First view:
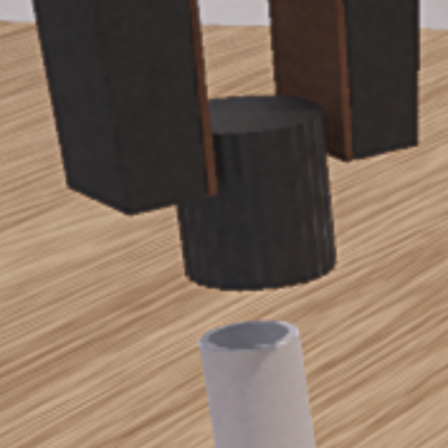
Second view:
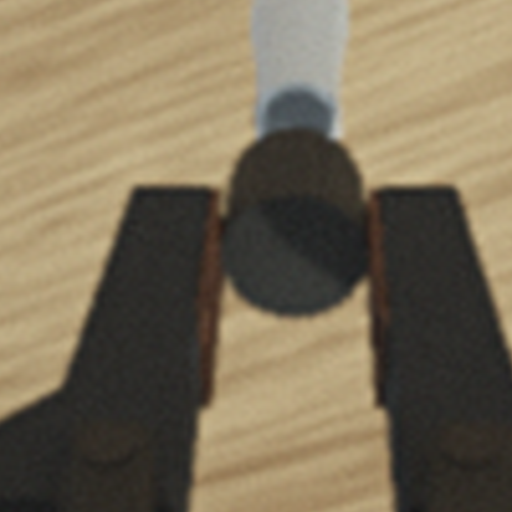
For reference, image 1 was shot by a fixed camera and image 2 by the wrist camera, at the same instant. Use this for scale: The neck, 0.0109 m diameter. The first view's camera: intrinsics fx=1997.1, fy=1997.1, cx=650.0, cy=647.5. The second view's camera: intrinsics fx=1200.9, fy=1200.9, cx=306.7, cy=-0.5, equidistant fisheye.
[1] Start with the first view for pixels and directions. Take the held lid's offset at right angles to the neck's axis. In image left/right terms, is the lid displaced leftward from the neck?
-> No

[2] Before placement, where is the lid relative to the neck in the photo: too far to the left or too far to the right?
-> It's too far to the right.

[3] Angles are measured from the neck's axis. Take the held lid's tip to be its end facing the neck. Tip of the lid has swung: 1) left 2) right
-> 1

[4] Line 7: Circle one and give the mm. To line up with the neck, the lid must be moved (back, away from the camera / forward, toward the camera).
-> Back, away from the camera, 4.1 mm

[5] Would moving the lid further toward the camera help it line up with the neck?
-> No

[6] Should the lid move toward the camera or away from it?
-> away

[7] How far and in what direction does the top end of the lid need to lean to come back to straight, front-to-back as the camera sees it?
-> 3° away from the camera
